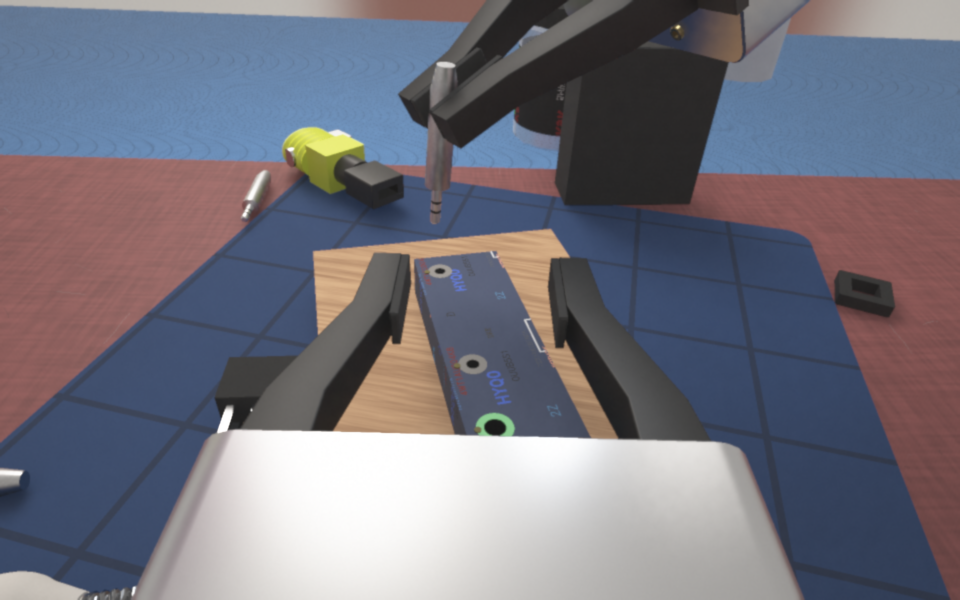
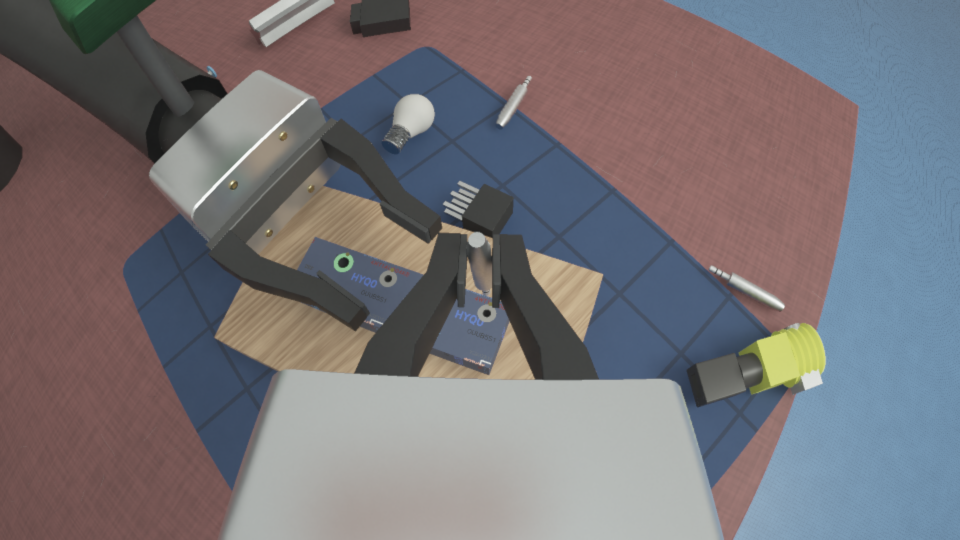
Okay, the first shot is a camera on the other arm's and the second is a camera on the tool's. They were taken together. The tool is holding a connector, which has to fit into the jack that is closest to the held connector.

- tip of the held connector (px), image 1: x=434, y=222
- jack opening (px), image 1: x=440, y=271
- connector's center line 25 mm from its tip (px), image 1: x=439, y=154
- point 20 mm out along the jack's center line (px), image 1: x=440, y=223
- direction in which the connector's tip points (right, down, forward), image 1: [-0.11, 0.79, 0.60]
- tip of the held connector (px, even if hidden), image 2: x=486, y=292
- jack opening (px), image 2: x=486, y=313
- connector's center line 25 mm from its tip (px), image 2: x=482, y=270
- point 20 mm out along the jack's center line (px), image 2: x=486, y=297
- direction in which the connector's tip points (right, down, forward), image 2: [0.07, 0.37, 0.93]
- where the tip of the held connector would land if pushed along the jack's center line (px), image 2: x=487, y=309
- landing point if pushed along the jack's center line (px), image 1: x=435, y=272
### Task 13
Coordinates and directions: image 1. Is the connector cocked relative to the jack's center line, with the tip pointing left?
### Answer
yes
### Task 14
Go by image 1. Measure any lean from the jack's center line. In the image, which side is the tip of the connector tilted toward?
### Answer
Left
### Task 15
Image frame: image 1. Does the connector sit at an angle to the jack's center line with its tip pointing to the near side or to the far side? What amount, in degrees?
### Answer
1° to the far side
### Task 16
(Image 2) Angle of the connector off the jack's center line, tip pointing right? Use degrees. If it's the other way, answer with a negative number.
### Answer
3
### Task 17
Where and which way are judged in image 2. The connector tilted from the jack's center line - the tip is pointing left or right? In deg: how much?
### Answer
3° right
